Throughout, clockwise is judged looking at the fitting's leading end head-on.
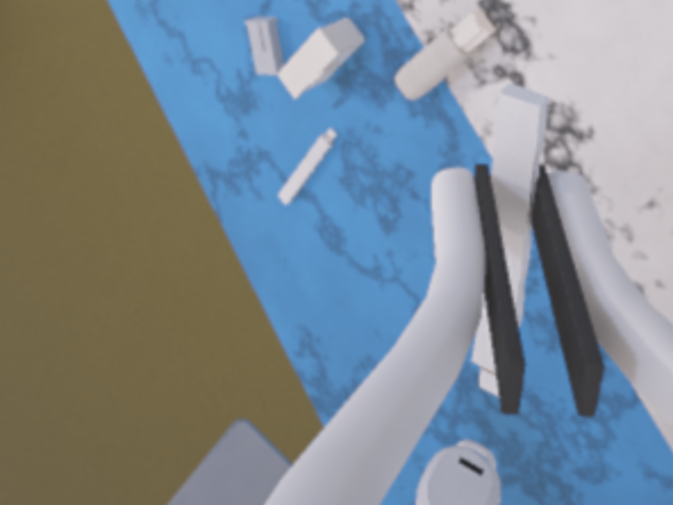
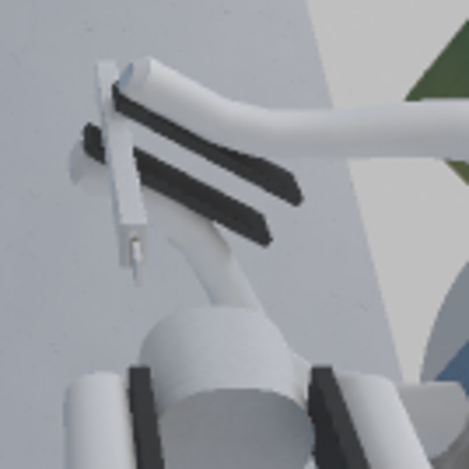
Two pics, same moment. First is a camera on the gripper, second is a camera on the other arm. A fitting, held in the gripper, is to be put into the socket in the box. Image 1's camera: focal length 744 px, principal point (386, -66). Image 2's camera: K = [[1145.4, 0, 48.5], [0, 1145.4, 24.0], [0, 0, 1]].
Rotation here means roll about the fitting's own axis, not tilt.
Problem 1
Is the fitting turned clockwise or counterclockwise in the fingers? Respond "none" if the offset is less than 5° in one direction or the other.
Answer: Counterclockwise
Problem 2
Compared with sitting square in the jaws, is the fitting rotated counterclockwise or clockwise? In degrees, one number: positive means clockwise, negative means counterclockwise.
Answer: -31
